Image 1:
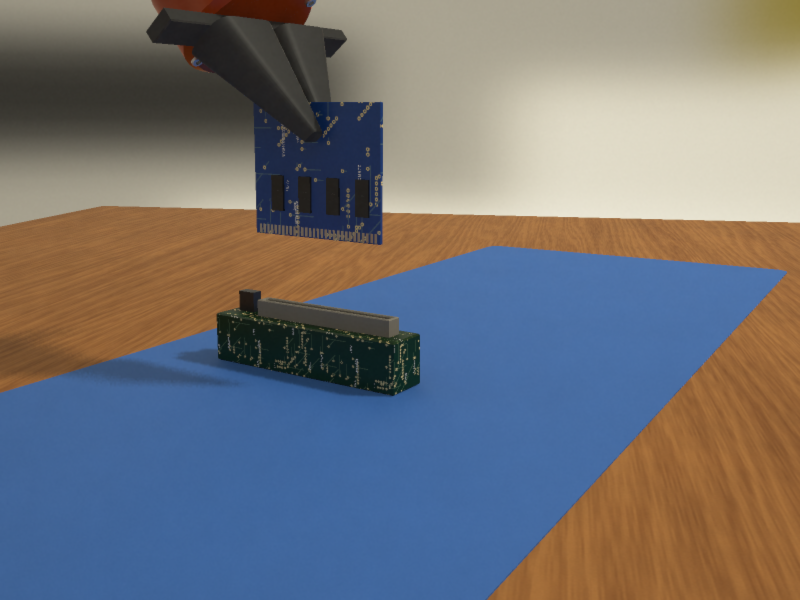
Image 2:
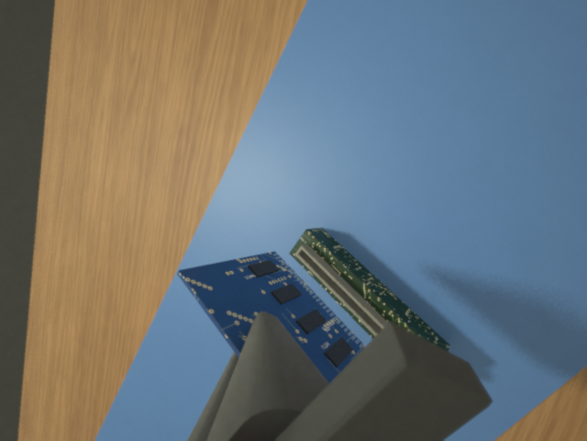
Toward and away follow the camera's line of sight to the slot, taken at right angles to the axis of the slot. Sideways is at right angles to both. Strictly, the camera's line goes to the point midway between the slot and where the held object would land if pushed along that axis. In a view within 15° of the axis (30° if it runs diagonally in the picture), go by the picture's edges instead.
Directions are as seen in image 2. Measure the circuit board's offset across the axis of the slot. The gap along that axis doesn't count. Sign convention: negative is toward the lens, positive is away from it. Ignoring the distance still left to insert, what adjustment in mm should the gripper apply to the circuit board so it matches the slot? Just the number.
4.7

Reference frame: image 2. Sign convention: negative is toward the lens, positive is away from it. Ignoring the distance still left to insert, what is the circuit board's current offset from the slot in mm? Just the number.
-4.7

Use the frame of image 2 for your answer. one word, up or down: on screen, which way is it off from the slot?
up
